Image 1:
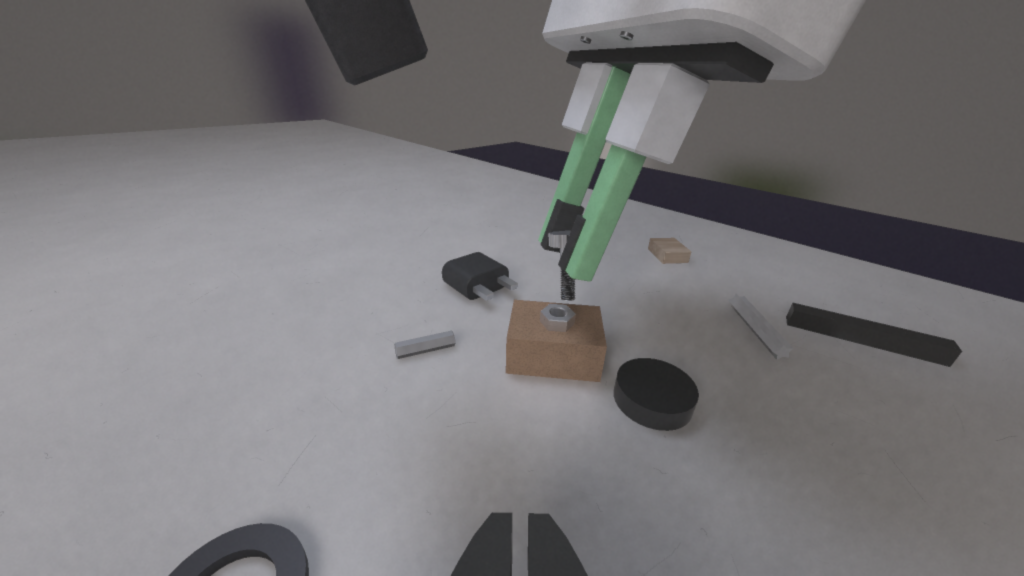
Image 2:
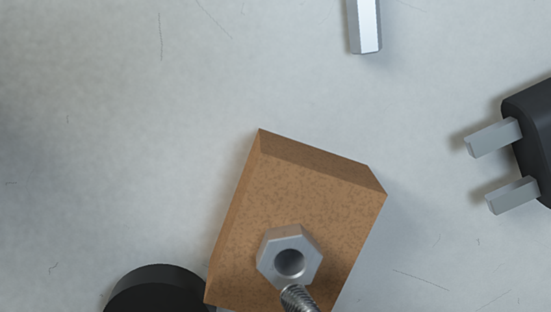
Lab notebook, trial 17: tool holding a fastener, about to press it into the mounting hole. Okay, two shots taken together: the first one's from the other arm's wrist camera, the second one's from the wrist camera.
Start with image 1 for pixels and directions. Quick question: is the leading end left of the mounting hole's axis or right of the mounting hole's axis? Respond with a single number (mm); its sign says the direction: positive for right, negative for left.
+4

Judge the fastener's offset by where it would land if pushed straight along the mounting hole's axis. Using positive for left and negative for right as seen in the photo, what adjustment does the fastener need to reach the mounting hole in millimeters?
+4 mm

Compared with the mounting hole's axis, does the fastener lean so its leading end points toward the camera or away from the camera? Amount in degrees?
toward, 14°

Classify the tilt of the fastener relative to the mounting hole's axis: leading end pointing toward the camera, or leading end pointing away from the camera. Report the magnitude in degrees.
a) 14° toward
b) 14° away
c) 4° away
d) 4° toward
a

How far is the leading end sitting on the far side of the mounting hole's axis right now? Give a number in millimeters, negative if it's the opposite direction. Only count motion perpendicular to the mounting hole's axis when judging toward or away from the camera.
+2

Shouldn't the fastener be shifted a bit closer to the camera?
Yes

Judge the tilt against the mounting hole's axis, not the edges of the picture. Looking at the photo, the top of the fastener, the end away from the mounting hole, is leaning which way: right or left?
left

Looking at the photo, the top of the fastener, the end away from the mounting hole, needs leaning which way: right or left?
right
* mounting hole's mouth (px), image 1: [558, 312]
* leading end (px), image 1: [567, 299]
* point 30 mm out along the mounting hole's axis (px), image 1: [563, 262]
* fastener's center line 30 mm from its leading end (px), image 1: [567, 243]
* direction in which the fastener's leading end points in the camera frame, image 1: [0.04, 0.97, 0.26]
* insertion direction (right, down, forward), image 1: [-0.03, 0.87, 0.50]
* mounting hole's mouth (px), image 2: [289, 263]
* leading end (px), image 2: [292, 294]
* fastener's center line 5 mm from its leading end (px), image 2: [299, 306]
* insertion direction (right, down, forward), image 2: [-0.05, -0.34, 0.94]
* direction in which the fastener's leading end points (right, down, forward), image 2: [-0.32, -0.32, 0.89]
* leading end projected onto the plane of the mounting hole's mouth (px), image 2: [290, 278]
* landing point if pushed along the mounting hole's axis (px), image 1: [566, 310]

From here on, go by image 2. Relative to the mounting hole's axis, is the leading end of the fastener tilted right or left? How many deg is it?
left, 15°

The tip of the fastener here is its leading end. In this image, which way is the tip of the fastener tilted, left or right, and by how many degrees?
Left, 15 degrees
